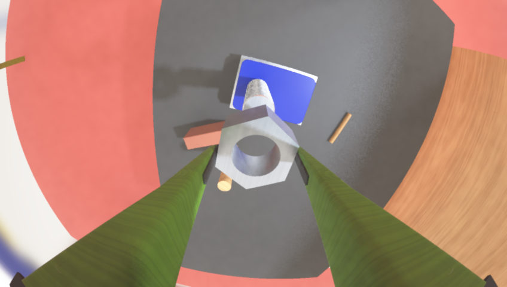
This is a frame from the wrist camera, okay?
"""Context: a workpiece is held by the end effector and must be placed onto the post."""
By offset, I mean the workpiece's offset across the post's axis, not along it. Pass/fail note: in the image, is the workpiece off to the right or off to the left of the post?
Off to the left

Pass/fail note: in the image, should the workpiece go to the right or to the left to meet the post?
To the right

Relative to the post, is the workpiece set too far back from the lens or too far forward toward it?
Too far back from the lens, 9.4 mm.

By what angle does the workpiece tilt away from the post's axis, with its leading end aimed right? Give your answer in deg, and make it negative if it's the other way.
-0.1

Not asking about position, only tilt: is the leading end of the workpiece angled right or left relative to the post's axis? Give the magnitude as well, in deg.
Left, 0.1°
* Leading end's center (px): [255, 138]
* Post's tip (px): [258, 110]
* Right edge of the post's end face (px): [274, 110]
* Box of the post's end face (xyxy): [243, 95, 273, 124]
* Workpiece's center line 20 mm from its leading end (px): [255, 156]
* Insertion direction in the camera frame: [0.01, -0.47, 0.88]
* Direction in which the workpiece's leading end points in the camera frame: [0.01, -0.47, 0.88]
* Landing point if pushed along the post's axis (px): [255, 123]
